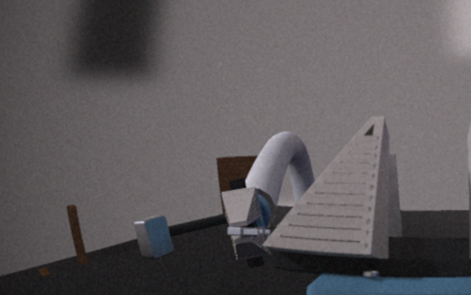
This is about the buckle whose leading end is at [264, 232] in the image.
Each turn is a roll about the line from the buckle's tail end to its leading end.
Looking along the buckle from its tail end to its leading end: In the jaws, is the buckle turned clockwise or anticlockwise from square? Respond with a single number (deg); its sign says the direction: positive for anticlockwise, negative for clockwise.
16
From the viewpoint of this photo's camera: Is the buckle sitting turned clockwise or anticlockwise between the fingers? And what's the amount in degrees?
16° clockwise
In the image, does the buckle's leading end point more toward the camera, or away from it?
toward
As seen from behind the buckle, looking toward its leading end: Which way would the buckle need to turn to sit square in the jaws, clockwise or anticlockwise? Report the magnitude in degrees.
16° clockwise
